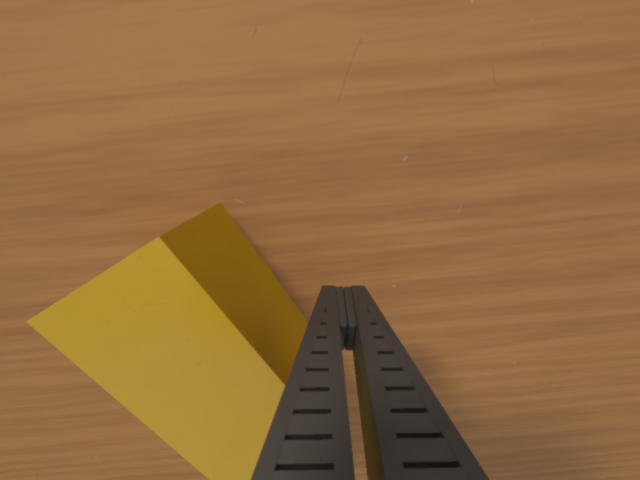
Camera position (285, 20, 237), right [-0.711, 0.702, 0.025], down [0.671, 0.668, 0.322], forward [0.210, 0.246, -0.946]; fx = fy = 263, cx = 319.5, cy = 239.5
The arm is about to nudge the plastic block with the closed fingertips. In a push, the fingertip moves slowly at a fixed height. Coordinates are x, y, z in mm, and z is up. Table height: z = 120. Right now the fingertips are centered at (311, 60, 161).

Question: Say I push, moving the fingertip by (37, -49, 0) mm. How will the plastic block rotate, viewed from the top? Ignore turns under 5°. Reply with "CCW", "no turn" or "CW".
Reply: CCW

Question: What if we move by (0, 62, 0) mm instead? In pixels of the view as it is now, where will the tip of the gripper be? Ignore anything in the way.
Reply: (450, 396)
